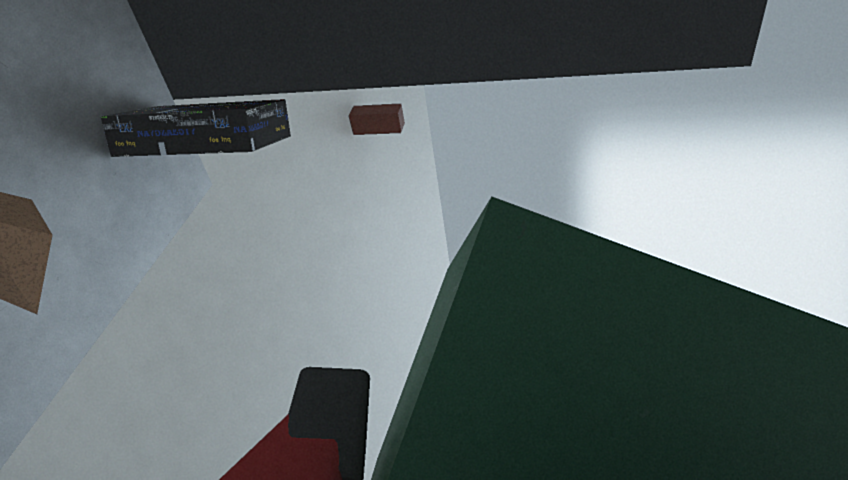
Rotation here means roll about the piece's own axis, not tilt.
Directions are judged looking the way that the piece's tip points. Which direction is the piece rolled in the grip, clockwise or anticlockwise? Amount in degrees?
Clockwise, 17 deg
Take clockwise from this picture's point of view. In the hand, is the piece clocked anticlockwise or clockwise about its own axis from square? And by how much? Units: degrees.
Clockwise, 17 deg
